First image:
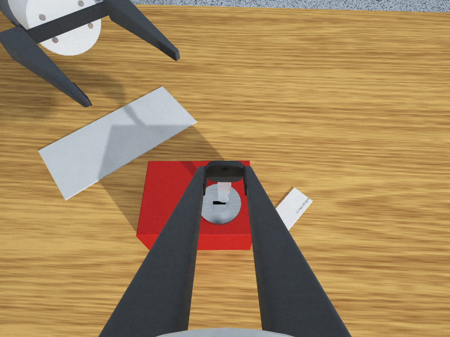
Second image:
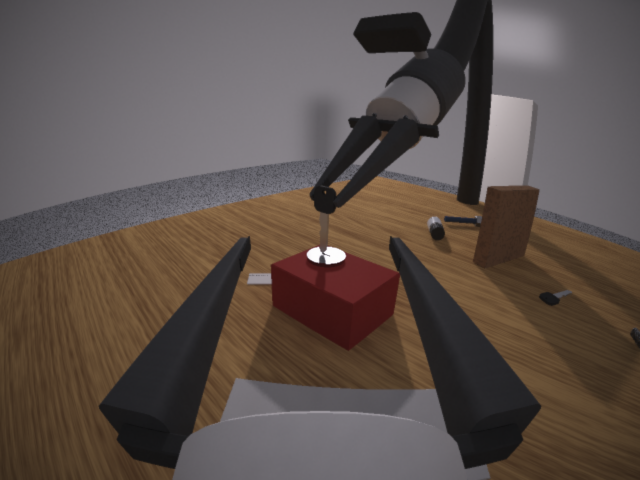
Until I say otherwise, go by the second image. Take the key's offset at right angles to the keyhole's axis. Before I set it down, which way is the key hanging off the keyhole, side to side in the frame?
Left

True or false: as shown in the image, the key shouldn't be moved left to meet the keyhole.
True

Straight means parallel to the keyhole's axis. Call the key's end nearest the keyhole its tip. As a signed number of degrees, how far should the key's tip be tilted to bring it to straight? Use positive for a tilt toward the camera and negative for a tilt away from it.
-2°

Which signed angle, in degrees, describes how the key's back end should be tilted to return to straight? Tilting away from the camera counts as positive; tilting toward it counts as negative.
-2°

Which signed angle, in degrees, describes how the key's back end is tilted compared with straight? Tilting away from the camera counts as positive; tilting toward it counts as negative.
+2°

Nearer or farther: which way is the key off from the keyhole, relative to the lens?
Farther

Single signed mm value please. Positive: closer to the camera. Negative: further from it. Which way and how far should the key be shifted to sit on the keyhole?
1.7

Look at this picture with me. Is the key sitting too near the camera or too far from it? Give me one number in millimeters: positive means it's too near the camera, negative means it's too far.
-1.7 mm
